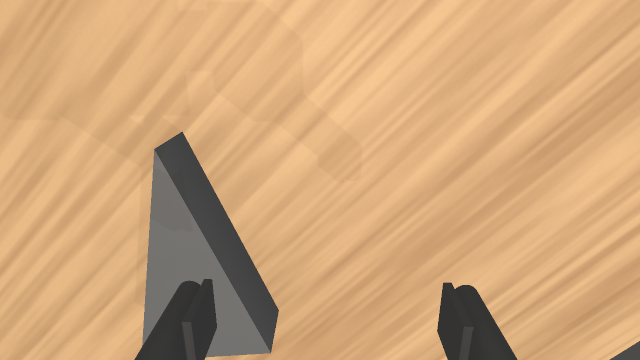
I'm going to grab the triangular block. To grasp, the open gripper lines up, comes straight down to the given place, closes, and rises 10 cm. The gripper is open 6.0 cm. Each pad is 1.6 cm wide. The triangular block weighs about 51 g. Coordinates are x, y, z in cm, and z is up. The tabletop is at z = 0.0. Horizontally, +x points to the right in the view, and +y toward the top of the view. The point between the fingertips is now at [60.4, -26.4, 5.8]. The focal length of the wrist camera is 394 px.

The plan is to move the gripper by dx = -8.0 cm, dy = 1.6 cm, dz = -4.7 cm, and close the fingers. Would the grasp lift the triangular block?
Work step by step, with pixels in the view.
Open fingertips: [34, 185] and [193, 187]
Their height above the table: 1.1 cm
Way in: a finger hits the triangular block at [180, 192].
Answer: No.

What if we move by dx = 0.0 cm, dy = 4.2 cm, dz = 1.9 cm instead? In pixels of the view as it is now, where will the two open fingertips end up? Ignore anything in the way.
[167, 181] and [489, 185]

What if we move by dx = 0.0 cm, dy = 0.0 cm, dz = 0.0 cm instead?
[217, 303] and [441, 306]

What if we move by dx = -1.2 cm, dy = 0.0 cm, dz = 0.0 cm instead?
[170, 302] and [393, 306]

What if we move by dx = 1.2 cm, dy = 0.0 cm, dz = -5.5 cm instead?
[283, 217] and [433, 219]

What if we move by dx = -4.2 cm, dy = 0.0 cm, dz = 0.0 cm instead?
[61, 300] and [282, 304]

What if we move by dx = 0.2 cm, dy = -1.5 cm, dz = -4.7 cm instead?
[256, 259] and [409, 262]

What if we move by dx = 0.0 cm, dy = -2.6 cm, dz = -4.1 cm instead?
[249, 293] and [404, 296]
